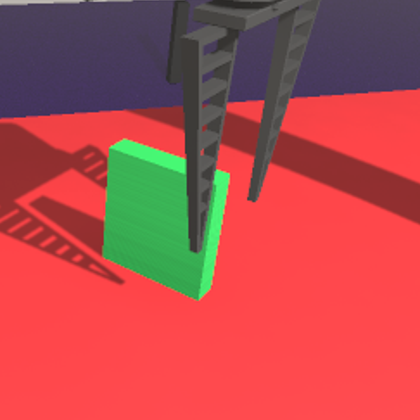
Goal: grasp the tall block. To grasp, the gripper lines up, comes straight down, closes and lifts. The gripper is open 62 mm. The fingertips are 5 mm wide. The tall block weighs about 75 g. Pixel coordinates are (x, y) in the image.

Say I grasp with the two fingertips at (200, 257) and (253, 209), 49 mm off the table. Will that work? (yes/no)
no
